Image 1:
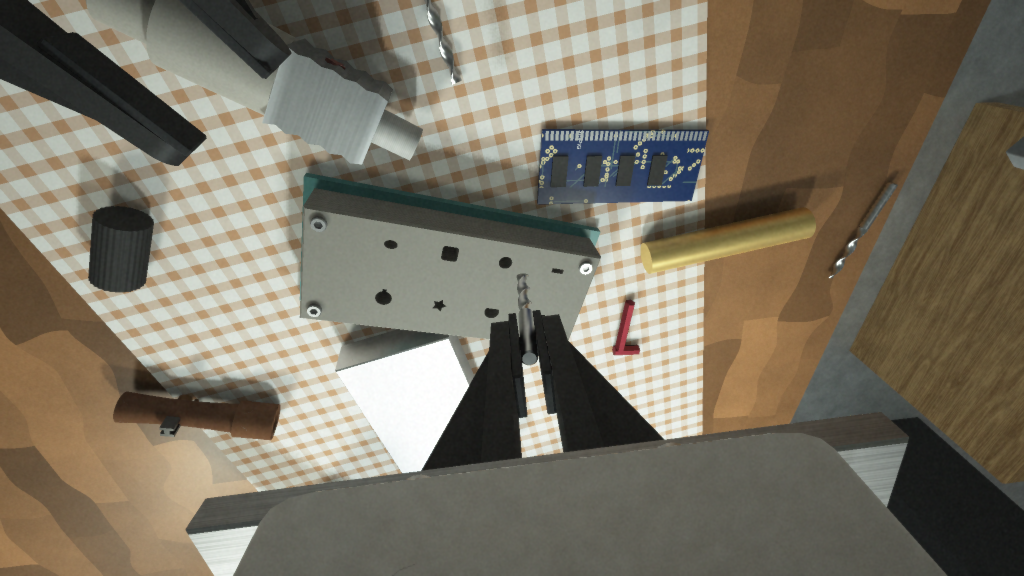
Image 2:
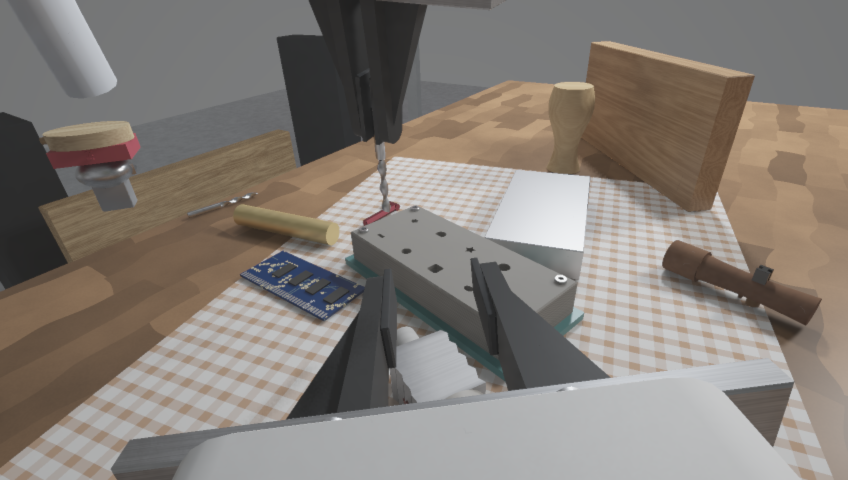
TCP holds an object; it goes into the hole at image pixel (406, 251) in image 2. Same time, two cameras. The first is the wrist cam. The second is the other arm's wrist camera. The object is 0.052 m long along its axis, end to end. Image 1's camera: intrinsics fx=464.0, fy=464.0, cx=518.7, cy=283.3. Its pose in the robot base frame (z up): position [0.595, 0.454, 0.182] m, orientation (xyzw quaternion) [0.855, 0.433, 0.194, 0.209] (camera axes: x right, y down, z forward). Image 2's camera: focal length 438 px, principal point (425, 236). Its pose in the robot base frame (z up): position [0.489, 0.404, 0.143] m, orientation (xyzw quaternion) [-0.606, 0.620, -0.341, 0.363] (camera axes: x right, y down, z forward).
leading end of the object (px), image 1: (522, 276)
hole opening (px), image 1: (505, 262)
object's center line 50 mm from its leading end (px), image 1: (529, 354)
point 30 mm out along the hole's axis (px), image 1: (516, 305)
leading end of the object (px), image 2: (386, 210)
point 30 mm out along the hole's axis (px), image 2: (402, 198)
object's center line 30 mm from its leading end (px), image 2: (380, 155)
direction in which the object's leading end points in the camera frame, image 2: [0.02, 0.74, 0.67]
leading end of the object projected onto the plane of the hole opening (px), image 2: (390, 258)
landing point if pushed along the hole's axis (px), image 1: (511, 240)
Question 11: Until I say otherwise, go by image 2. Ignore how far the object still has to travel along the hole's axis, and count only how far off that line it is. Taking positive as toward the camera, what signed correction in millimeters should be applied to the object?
-6.0 mm
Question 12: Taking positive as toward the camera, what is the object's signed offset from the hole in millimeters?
+6.0 mm
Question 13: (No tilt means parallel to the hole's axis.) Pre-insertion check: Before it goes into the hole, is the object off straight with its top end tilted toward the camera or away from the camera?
Its top end is tilted 12° toward the camera.
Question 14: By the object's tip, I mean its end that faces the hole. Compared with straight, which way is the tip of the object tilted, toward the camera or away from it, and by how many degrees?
Away from the camera, 12°
